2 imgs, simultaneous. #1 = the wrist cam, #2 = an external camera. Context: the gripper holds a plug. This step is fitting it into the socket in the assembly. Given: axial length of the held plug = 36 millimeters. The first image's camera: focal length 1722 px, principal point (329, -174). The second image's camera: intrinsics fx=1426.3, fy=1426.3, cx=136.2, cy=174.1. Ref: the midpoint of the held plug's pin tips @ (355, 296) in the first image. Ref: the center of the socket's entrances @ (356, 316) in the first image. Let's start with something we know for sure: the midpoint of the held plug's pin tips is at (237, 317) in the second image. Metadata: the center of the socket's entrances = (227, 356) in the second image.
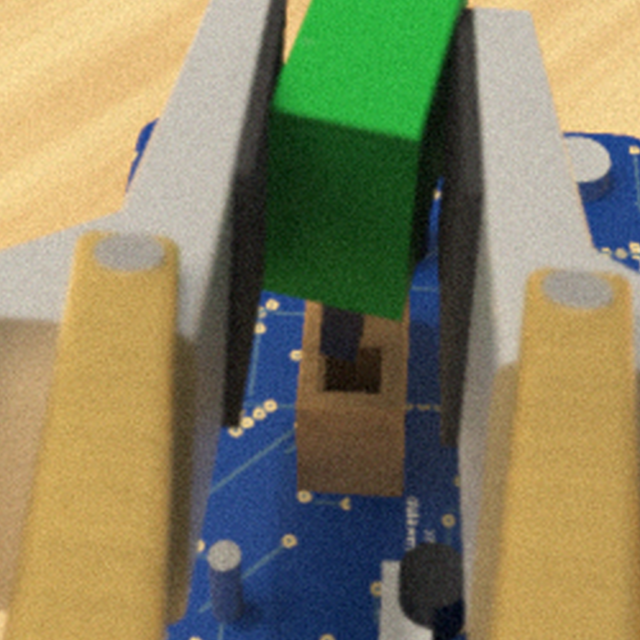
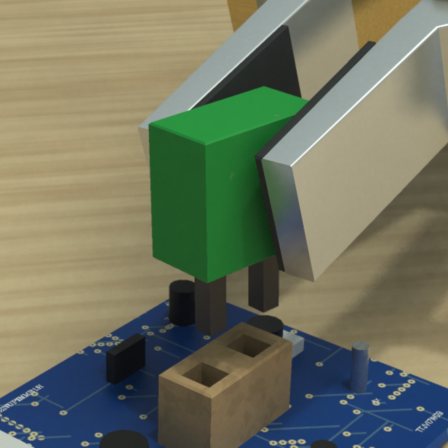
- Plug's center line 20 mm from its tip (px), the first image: (366, 154)
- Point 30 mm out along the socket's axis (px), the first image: (358, 104)
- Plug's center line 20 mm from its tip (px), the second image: (236, 206)
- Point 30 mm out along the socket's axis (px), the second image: (232, 192)
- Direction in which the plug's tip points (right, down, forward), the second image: [0.03, 0.93, 0.38]
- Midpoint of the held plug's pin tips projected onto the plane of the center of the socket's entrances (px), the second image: (236, 350)
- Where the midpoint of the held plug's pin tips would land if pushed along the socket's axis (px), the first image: (355, 337)
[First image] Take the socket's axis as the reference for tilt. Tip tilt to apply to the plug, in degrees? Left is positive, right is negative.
-3°
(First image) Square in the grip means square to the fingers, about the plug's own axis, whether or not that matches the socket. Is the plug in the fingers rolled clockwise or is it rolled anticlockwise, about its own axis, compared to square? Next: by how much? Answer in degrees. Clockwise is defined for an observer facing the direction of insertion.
Clockwise, 10°
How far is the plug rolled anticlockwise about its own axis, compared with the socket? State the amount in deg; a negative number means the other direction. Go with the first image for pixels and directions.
-10
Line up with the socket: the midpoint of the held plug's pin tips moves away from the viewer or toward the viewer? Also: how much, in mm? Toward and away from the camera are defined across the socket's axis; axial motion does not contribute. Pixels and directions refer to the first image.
Away, 2.6 mm
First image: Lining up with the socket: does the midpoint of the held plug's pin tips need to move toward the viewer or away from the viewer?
Away
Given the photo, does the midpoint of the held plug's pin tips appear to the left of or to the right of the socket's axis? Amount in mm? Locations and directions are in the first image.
Left, 0.1 mm
